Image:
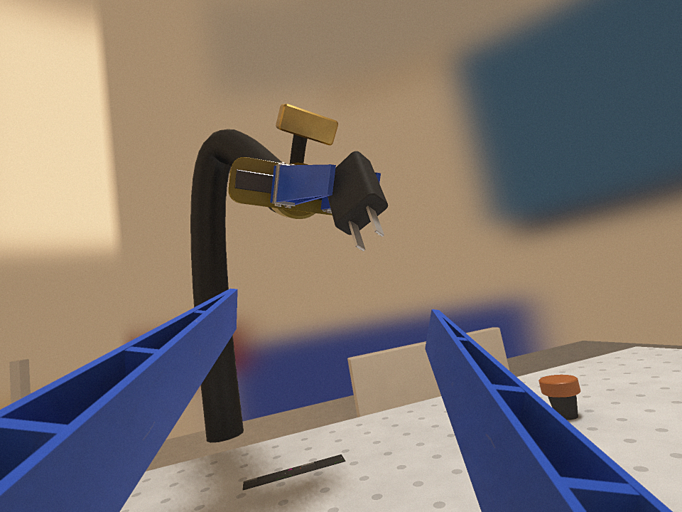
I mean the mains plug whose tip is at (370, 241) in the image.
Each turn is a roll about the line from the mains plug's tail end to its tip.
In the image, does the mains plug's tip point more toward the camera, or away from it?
toward
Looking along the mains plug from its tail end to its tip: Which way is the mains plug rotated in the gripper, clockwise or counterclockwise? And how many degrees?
28 deg counterclockwise
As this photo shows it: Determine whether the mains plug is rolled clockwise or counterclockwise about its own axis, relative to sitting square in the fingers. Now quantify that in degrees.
28 deg clockwise
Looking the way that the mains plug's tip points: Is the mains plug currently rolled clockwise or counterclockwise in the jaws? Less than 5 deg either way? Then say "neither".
counterclockwise
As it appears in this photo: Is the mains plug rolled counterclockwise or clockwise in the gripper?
clockwise
